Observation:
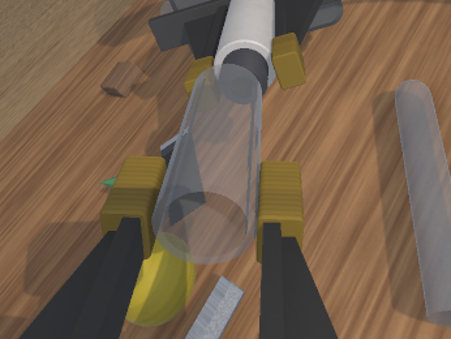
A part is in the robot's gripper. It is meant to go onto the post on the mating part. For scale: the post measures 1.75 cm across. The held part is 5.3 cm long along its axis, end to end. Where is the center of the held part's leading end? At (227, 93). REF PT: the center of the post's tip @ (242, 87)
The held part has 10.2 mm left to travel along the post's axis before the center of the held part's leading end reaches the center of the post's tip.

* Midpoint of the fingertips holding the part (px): (213, 180)
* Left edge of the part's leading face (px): (193, 88)
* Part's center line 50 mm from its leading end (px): (206, 215)
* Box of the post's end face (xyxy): [222, 70, 262, 104]
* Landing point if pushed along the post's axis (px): (230, 77)
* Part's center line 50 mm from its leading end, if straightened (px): (203, 219)

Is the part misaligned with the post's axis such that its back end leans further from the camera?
No

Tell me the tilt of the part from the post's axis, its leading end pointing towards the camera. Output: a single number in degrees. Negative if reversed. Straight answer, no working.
-1.5

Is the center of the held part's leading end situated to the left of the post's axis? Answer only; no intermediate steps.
Yes

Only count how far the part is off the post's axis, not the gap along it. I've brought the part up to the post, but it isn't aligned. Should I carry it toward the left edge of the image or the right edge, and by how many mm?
The right edge, 4 mm

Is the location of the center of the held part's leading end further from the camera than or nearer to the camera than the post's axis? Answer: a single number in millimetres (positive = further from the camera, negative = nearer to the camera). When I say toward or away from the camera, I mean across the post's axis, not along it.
-3

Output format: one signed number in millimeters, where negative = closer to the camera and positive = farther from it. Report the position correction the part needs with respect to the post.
3
